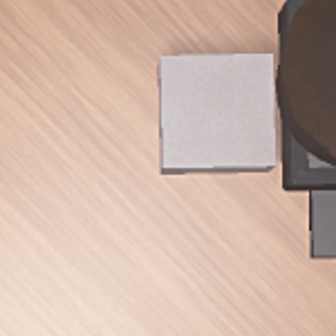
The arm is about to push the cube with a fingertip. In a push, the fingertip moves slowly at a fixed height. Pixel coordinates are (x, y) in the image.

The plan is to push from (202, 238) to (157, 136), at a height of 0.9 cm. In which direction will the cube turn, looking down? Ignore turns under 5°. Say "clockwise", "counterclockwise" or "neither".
clockwise

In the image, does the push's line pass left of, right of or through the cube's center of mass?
Left of it

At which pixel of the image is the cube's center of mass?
(215, 115)

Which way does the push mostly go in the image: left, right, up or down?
up
